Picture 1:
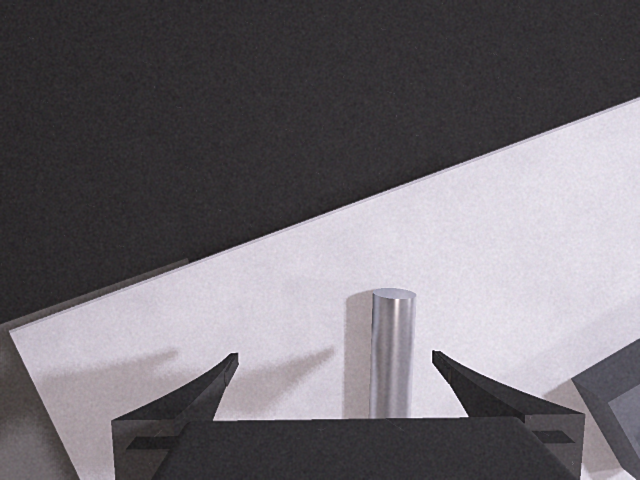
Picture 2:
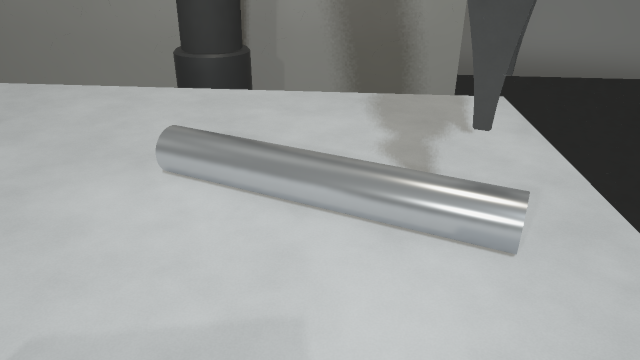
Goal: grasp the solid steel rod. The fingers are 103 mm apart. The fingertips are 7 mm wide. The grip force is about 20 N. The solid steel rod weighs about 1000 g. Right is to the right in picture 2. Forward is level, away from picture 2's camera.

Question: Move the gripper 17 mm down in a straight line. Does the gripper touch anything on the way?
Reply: No
